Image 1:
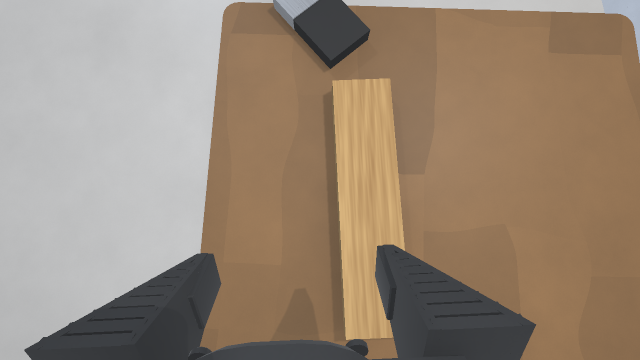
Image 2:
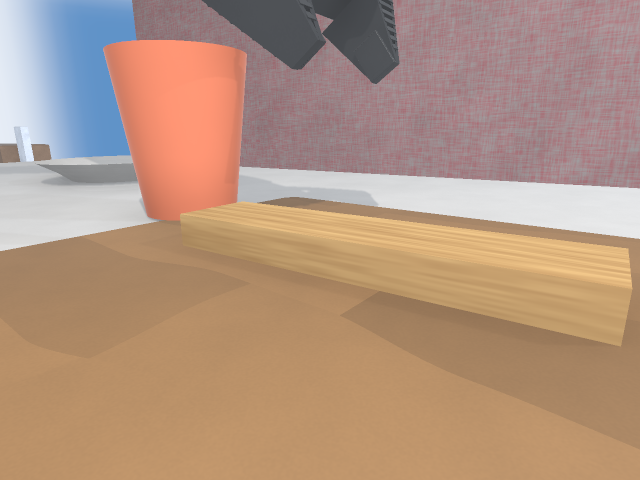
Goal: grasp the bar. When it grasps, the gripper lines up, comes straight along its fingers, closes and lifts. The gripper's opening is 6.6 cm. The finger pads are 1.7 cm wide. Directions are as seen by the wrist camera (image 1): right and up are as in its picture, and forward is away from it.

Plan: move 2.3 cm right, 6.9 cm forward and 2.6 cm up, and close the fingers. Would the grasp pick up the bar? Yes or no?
No

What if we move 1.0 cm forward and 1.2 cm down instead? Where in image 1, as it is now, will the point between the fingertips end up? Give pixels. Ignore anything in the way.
(298, 284)

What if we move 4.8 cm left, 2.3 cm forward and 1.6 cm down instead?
(204, 282)

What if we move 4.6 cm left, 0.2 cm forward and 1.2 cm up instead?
(189, 236)

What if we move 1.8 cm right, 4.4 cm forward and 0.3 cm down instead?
(333, 246)

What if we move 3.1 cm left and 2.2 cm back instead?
(199, 284)

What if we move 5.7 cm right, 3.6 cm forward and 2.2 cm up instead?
(406, 204)
